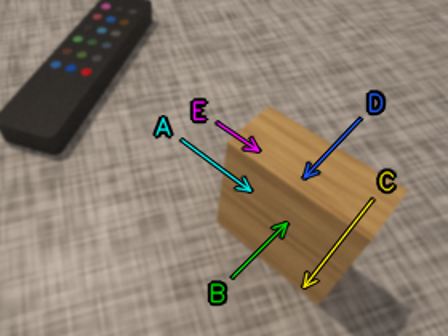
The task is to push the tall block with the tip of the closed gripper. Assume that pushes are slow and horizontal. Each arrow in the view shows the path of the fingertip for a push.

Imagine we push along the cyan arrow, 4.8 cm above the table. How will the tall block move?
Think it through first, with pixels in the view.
The push goes from (182, 140) to (250, 190).
In the view, it goes mostly right.
The center of mass is at (294, 209). Projected to the push's height, it's at (300, 194).
The push's line passes below the center of mass.
Pushing right, below the center of mass, turns it counterclockwise.
Answer: It slides, and turns counterclockwise by about 5° (seen from above).
